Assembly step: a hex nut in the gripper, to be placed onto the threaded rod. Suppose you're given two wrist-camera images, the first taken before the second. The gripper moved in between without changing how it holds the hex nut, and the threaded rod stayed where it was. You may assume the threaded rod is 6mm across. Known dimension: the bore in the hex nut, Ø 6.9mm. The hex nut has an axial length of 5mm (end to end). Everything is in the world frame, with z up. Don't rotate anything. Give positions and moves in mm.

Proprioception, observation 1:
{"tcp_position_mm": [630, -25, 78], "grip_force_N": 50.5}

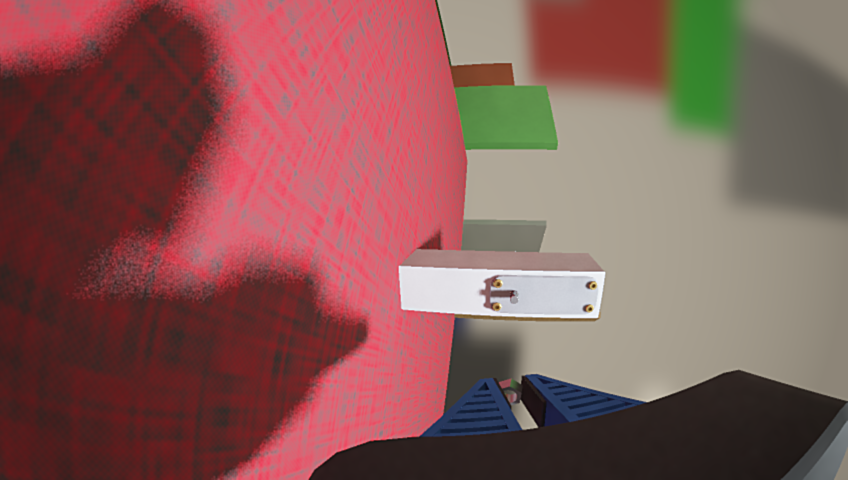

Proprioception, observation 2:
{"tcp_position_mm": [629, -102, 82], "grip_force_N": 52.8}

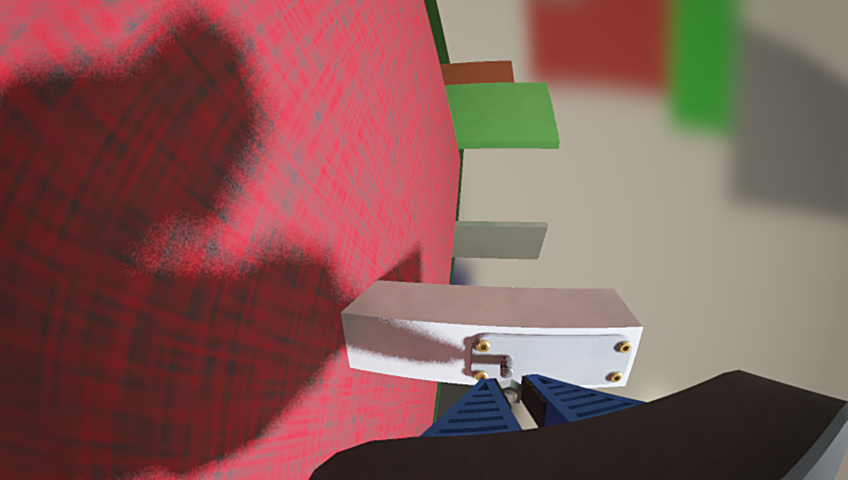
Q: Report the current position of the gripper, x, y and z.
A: [629, -102, 82]

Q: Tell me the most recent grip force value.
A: 52.8 N

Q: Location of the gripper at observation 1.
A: [630, -25, 78]
